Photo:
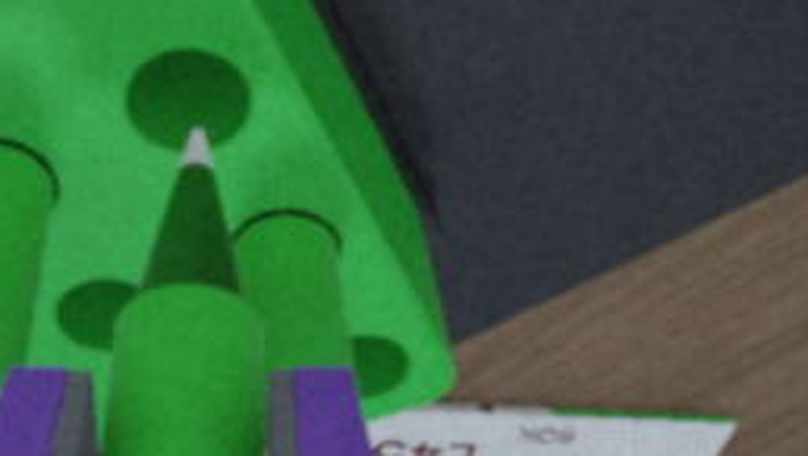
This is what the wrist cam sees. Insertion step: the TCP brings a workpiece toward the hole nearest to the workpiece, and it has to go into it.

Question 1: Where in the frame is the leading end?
(198, 133)
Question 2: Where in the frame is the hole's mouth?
(188, 105)
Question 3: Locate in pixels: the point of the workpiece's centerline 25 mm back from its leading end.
(192, 263)
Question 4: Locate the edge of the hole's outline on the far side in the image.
(188, 154)
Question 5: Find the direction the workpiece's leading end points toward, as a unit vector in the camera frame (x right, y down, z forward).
[0.00, -0.70, 0.72]
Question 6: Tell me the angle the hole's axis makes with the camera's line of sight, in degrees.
35 degrees
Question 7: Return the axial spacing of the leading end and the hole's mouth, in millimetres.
5 mm
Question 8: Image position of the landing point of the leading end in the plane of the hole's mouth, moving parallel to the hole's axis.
(198, 110)
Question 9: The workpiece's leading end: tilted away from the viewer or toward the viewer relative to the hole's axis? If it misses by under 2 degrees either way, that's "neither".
Toward
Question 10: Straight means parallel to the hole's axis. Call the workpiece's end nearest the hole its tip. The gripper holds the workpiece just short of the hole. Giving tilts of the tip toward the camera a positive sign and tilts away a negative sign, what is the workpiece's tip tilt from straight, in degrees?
+3°
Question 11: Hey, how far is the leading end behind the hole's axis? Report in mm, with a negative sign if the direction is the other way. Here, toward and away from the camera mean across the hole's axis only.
1
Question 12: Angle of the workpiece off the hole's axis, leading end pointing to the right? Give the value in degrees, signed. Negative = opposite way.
1
